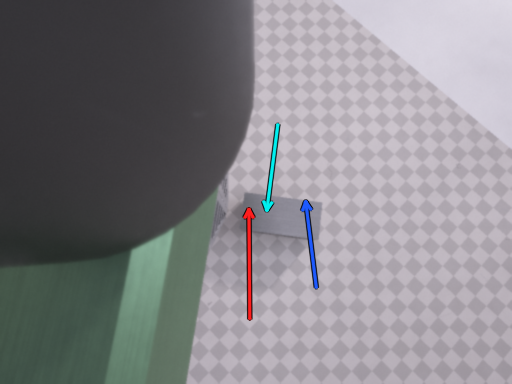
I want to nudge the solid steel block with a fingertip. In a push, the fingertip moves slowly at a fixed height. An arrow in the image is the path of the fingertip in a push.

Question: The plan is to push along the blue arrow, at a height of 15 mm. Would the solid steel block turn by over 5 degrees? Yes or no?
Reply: Yes

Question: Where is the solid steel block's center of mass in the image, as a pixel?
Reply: (279, 217)
